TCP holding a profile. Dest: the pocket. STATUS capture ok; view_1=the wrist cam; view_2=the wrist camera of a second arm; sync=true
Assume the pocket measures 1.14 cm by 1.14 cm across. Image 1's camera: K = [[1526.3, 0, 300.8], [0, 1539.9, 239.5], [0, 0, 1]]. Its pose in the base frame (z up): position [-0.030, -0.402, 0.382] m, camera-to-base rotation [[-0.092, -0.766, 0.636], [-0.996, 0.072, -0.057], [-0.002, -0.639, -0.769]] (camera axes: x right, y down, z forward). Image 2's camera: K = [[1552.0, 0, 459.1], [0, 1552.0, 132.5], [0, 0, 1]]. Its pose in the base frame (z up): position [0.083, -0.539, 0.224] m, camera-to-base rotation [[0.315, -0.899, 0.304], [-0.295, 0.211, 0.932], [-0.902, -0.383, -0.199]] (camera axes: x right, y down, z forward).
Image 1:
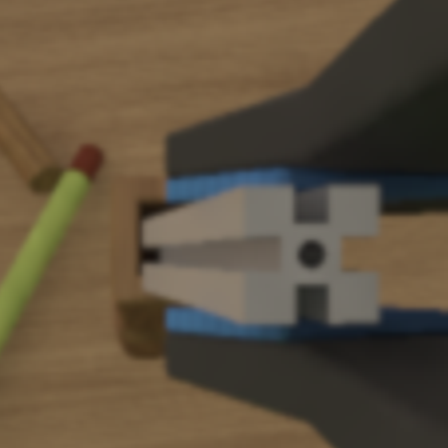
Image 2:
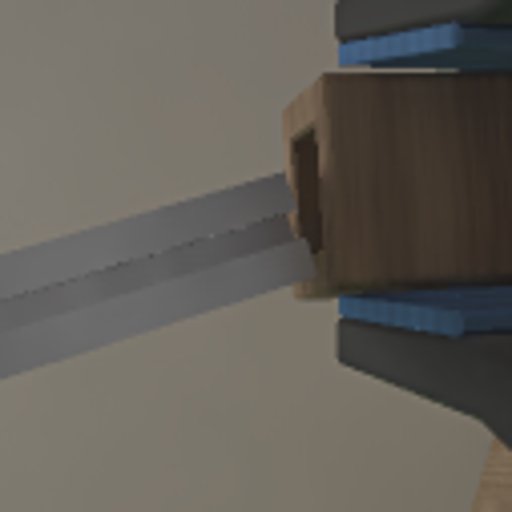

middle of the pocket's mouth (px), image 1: [176, 236]
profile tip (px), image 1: [176, 255]
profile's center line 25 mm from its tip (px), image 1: [192, 255]
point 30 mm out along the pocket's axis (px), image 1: [167, 175]
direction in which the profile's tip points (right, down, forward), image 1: [-0.17, 0.01, 0.99]
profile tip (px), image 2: [284, 230]
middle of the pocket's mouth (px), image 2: [306, 192]
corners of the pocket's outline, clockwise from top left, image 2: [290, 142], [315, 122], [322, 247], [297, 257]
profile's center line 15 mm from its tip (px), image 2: [132, 277]
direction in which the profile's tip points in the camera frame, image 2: [0.86, -0.25, 0.45]
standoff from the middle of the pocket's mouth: 2 mm
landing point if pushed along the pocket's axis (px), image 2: [308, 229]
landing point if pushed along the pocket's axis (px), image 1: [176, 259]

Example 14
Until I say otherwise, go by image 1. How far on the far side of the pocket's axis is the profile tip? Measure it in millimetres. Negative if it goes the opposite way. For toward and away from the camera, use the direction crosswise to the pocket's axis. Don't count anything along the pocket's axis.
-3

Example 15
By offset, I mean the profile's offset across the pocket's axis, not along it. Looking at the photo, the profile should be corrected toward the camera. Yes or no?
No

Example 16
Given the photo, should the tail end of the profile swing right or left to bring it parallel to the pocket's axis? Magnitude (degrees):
5° left

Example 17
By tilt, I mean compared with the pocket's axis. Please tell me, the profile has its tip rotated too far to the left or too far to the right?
Too far to the left.

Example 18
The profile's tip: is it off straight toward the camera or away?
Away, by 16°.

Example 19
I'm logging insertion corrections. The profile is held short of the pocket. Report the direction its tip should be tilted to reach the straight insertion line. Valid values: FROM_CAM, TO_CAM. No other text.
TO_CAM
